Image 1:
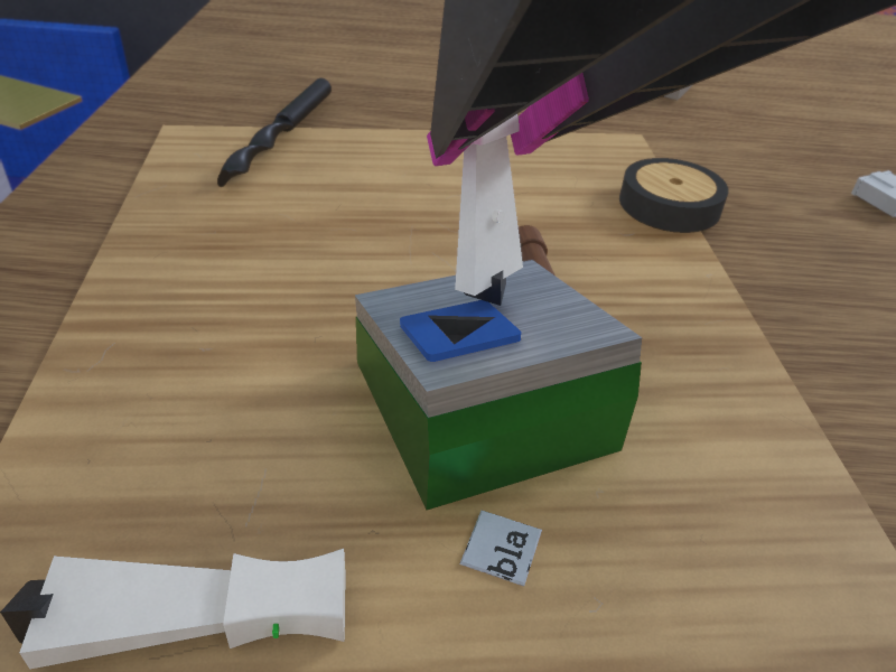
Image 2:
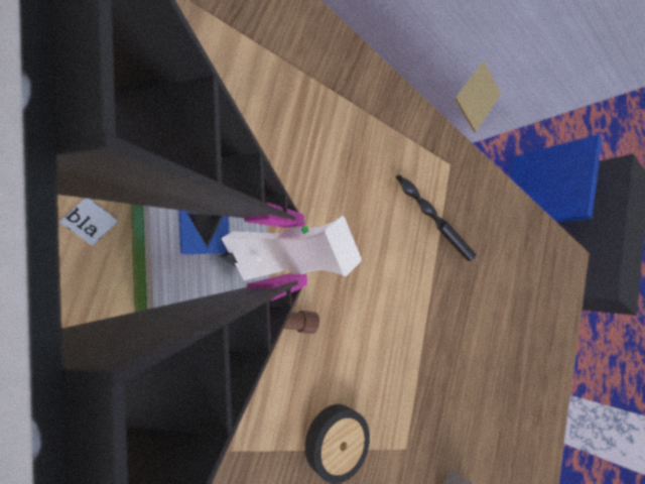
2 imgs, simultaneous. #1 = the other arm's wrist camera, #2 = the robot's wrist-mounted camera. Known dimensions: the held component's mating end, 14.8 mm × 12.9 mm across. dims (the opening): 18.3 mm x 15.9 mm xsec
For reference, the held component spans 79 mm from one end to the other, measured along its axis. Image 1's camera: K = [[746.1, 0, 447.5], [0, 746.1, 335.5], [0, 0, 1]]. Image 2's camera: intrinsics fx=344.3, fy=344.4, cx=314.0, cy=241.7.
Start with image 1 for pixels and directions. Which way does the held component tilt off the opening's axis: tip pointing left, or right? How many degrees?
Right, 1°

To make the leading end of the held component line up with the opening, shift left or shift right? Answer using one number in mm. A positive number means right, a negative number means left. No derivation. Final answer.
-9.9

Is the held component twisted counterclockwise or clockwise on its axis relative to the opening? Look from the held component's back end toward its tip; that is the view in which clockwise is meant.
Counterclockwise

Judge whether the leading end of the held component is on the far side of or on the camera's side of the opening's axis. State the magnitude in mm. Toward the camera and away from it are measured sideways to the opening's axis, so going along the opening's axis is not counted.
Far side, 19.6 mm

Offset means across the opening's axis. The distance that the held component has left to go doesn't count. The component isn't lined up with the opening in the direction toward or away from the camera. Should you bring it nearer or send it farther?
Nearer
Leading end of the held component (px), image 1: [490, 295]
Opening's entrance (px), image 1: [459, 325]
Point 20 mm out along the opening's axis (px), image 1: [457, 262]
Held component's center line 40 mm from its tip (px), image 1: [486, 173]
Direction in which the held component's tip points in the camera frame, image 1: [0.05, 0.88, 0.48]
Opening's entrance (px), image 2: [206, 224]
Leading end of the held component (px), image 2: [232, 256]
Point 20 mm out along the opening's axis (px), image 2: [226, 220]
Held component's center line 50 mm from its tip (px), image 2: [293, 250]
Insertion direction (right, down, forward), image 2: [-0.70, 0.06, 0.71]
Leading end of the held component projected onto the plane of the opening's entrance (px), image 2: [232, 256]
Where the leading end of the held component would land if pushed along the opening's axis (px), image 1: [490, 296]
